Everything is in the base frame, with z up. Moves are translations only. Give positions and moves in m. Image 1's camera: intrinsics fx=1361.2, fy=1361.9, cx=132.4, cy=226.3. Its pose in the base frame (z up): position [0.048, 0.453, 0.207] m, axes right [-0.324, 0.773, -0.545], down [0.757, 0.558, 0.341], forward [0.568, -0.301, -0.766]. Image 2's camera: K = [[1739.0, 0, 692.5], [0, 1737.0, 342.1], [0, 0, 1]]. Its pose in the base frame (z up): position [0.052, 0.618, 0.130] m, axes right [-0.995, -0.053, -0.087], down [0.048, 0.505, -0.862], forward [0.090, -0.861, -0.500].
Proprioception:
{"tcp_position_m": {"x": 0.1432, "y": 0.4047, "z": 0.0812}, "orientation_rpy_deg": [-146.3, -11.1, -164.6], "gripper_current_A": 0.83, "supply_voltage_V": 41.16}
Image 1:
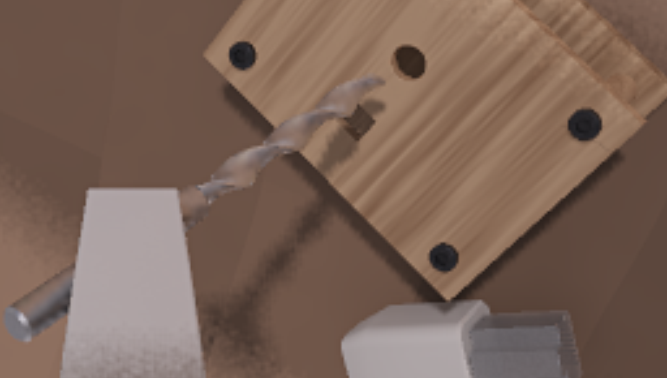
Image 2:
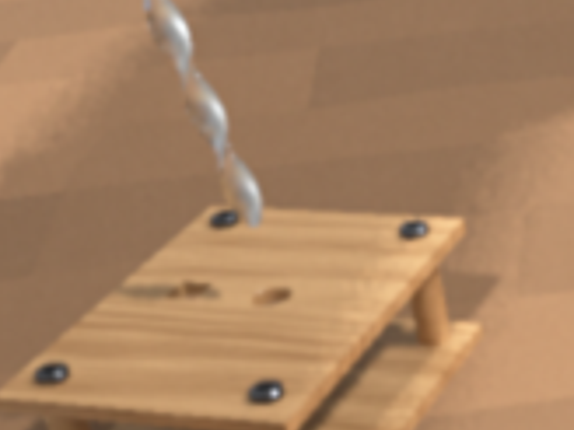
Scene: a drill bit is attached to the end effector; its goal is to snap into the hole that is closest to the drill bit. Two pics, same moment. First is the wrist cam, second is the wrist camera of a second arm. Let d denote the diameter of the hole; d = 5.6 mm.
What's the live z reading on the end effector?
0.0812

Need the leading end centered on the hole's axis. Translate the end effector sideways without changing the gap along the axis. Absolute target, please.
{"x": 0.1430, "y": 0.4055, "z": 0.0812}

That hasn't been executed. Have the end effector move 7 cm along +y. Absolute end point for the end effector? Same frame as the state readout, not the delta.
{"x": 0.1432, "y": 0.4747, "z": 0.0812}
